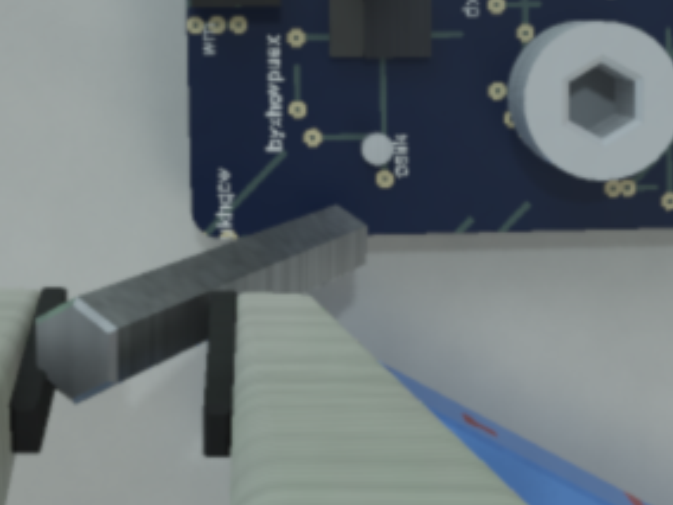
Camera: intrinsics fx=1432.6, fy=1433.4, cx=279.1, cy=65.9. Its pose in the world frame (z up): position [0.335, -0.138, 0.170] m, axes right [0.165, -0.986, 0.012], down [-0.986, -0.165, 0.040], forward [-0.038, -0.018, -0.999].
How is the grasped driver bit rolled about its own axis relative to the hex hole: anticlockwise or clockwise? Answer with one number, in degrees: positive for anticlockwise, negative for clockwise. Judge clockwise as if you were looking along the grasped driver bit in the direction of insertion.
-2

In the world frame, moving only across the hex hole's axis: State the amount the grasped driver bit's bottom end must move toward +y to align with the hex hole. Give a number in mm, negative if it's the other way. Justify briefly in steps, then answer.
Move to the right ≈ 27.9 mm, along [0.17, -0.99, 0.00]
Move toward the bottom of the picture ≈ -14.5 mm, along [-0.99, -0.17, 0.00]
y: 27.9 × -0.99 + -14.5 × -0.17 = -25.2 mm
So: -25.2

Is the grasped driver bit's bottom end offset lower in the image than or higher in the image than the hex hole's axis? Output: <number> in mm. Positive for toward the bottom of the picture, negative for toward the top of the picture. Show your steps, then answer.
Tip at [337, 241], hex hole at [603, 101]
Gap along the axis ≈ 1.3 mm
Pushed straight in, it lands at [337, 239]
Its miss has a component of 137.7 px toward the bottom of the picture
Scale that way ≈ 9.49 px/mm
Offset = 137.7 / 9.49 = 14.5 mm
So: 14.5

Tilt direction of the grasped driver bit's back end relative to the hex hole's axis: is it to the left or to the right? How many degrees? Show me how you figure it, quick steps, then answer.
Tip at [337, 241]
50 mm back along its center line: [89, 345]
If it were straight, that would be at [375, 358]
The difference has a component of 287.6 px to the left
At about 14.14 px/mm, that's 287.6 / 14.14 = 20.3 mm
Its back end leans asin(20.3 / 50) = 24° that way, so its tip points to the right
So: Left, 24°

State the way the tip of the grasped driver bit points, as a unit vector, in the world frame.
[0.07, -0.40, -0.91]

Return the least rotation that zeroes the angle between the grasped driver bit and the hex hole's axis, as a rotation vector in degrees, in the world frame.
[24, 4, 0]

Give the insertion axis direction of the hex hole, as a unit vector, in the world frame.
[0.00, 0.00, -1.00]

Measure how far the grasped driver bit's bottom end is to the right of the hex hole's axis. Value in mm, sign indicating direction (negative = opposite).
-27.9

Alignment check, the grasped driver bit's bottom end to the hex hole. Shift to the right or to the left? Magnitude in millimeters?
Right, 27.9 mm

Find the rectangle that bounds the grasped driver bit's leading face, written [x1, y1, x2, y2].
[311, 211, 364, 271]

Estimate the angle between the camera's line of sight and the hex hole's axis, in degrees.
14°

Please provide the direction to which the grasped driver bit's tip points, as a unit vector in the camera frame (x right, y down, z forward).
[0.40, -0.04, 0.92]

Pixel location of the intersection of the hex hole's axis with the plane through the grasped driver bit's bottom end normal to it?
[606, 102]

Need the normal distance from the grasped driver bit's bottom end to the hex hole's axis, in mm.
31.5 mm
